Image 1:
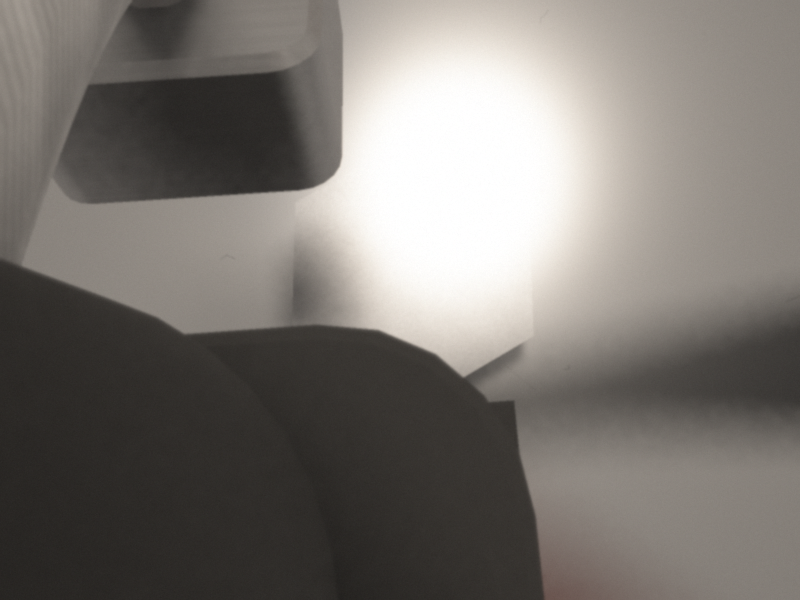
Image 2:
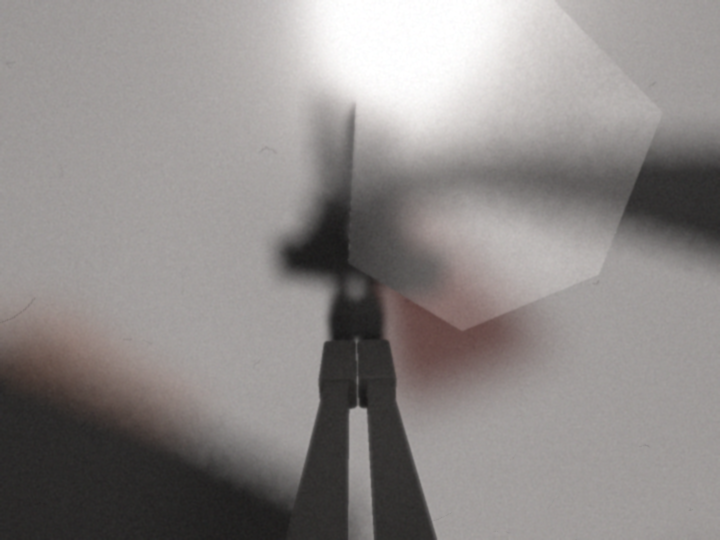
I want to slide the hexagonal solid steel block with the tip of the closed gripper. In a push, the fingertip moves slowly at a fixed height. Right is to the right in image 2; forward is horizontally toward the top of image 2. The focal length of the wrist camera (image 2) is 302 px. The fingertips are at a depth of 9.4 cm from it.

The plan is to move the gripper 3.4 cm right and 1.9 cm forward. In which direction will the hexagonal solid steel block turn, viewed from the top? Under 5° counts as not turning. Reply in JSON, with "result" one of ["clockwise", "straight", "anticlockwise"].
{"result": "anticlockwise"}
